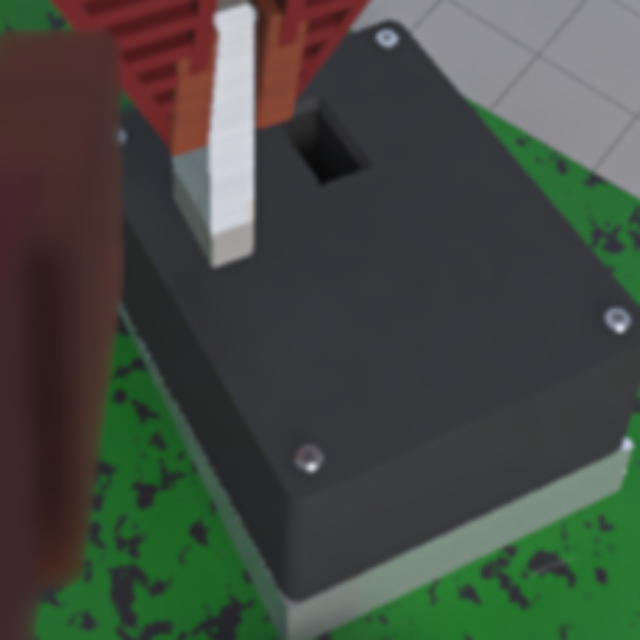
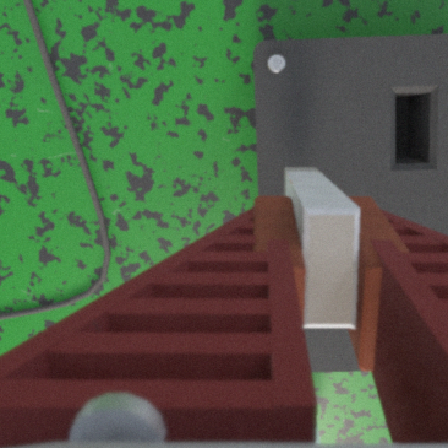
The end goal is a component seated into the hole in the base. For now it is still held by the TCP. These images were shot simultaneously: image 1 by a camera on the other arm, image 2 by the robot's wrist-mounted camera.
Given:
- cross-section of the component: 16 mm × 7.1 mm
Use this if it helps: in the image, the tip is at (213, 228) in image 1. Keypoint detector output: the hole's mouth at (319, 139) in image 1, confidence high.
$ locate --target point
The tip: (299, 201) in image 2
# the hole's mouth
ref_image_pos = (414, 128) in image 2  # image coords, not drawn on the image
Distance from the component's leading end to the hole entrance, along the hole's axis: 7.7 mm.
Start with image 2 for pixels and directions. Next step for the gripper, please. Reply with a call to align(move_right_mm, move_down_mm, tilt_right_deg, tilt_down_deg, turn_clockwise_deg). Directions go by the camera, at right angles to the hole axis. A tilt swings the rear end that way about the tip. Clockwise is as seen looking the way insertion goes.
align(28.6, -16.8, 0, 0, -2)
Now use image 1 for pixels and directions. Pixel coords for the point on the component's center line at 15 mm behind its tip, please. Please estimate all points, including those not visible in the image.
(211, 168)
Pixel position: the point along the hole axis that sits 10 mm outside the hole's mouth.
(321, 101)
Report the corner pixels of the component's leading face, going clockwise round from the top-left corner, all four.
(180, 203), (211, 193), (246, 254), (215, 265)
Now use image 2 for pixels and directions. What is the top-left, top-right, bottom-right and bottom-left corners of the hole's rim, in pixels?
(397, 93), (432, 91), (431, 163), (396, 164)
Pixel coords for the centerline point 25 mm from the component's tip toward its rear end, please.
(308, 222)
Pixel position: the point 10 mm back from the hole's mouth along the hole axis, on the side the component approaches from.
(427, 129)
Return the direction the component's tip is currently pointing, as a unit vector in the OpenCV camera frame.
[0.01, -0.15, 0.99]
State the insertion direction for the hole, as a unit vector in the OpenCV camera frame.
[0.01, -0.15, 0.99]
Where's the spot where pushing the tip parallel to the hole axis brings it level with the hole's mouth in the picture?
(297, 196)
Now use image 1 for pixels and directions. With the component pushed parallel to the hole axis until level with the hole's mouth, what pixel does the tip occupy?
(213, 257)
